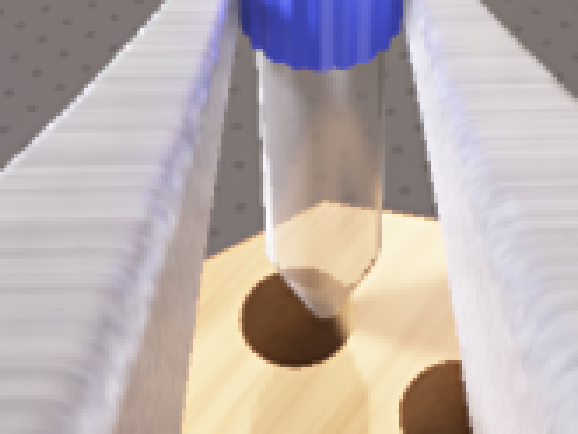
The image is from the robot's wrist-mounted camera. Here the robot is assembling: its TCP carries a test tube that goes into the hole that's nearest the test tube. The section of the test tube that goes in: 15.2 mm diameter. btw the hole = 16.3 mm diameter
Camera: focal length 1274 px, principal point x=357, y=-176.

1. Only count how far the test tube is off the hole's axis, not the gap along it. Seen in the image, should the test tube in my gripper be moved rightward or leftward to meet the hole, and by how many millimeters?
Leftward, 3.9 mm
